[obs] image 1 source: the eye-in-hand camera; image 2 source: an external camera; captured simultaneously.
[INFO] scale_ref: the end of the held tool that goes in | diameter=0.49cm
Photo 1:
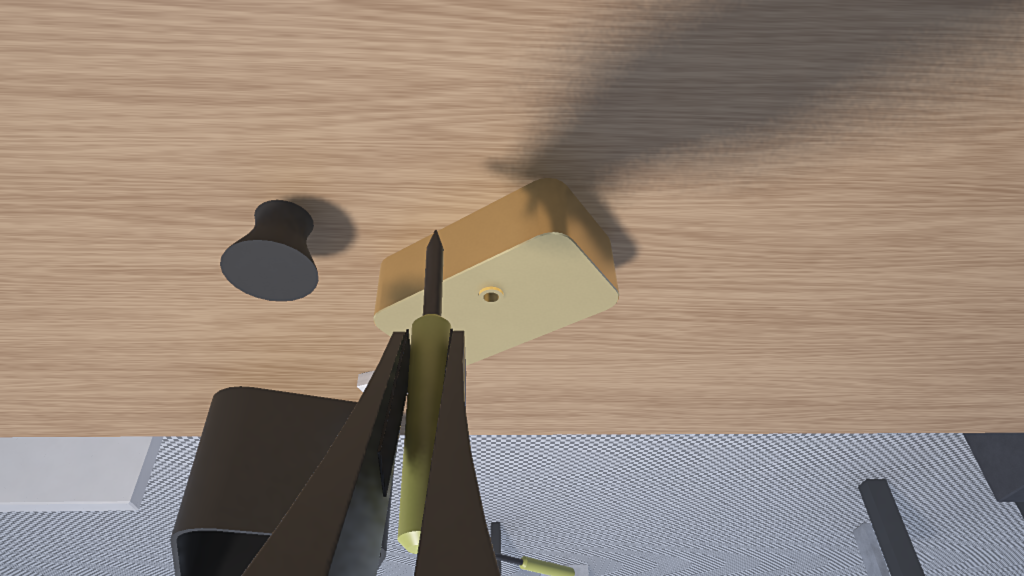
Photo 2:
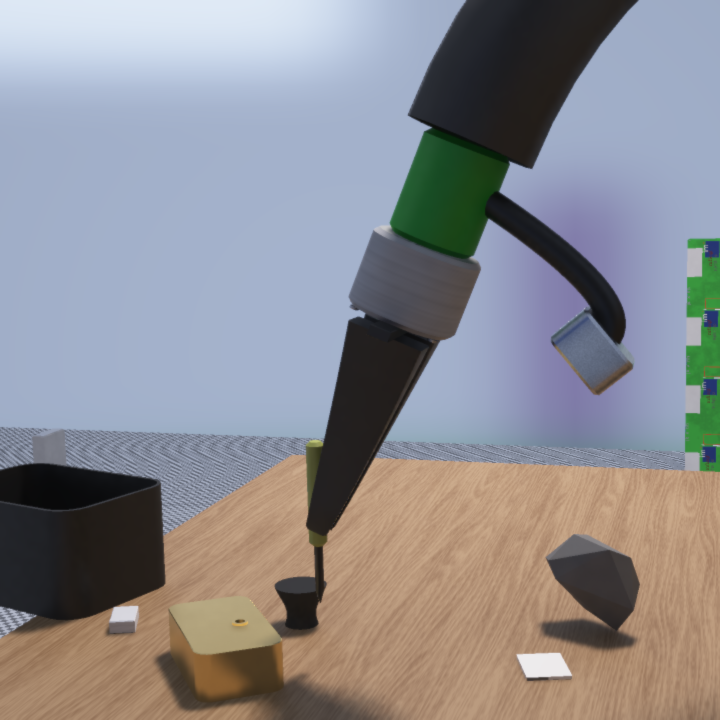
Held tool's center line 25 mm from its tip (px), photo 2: (318, 558)
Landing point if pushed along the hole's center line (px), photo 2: (320, 616)
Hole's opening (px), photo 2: (239, 621)
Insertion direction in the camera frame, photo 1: [-0.03, -0.77, 0.63]
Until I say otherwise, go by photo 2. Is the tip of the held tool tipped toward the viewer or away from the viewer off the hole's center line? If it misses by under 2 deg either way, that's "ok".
ok
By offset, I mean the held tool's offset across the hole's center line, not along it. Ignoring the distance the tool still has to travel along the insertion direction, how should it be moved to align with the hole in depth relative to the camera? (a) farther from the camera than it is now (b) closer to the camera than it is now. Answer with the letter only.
b
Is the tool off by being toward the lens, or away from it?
Away from the lens, 1 mm.
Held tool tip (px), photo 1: (435, 230)
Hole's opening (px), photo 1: (491, 297)
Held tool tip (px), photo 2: (320, 602)
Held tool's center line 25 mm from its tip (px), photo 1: (432, 298)
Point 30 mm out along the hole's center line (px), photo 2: (237, 567)
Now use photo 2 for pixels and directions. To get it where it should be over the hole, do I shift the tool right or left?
left
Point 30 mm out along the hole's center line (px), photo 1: (491, 371)
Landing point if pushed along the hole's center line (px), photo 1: (437, 211)
